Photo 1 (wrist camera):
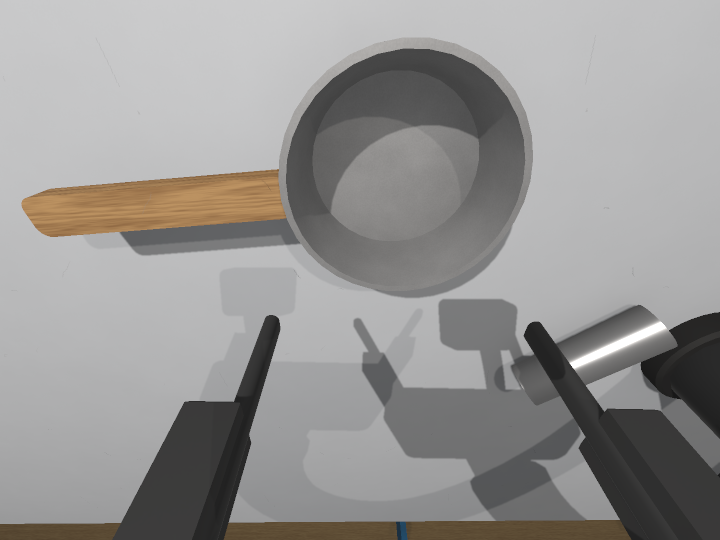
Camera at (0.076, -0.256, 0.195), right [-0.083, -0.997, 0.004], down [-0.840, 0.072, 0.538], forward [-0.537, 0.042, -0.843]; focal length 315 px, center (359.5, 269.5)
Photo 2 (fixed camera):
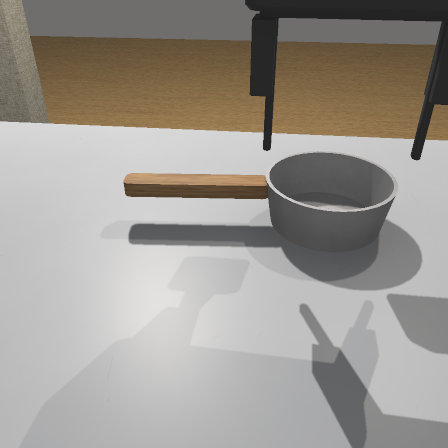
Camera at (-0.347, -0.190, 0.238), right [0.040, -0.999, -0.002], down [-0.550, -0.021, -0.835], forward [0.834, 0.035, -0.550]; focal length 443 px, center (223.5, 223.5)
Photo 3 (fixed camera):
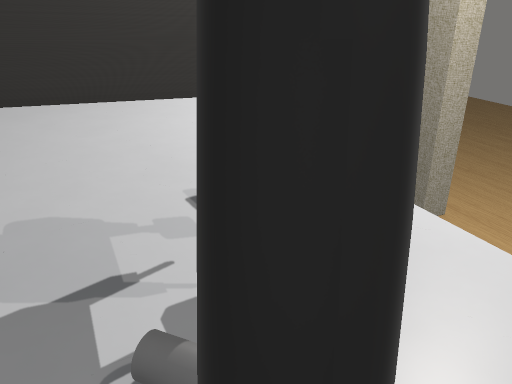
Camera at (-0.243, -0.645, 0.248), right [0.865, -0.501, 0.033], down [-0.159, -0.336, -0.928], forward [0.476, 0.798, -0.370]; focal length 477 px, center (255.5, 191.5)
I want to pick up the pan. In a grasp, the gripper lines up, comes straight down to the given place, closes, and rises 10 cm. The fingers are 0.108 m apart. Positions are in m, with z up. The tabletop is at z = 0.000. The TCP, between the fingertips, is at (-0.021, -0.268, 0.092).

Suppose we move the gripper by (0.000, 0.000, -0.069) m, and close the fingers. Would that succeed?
No

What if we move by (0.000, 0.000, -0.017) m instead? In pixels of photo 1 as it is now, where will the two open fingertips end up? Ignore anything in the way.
(287, 299) and (509, 305)

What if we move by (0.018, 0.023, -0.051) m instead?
(251, 238) and (448, 243)

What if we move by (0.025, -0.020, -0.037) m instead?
(325, 232) and (543, 238)

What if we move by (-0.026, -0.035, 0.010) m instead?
(364, 377) and (601, 382)
